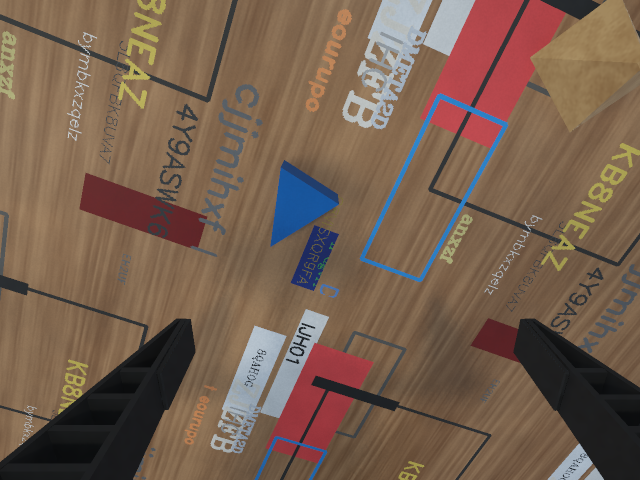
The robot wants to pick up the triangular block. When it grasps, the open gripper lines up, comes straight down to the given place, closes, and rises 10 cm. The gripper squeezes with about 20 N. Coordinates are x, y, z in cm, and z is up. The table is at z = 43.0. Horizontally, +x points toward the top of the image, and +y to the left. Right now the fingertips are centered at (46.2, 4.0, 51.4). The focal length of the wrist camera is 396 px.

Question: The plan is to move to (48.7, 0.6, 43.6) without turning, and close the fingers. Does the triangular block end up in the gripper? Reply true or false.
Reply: false
